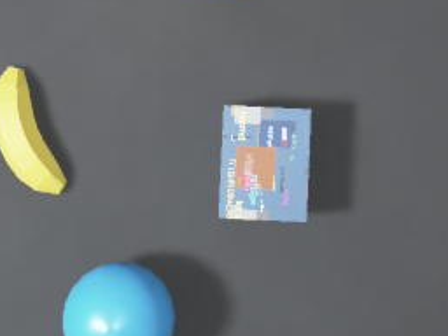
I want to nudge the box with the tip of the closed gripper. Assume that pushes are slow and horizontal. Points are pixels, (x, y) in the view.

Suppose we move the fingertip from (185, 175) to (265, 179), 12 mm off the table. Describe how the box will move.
It slides, and turns counterclockwise by about 25° (seen from above).
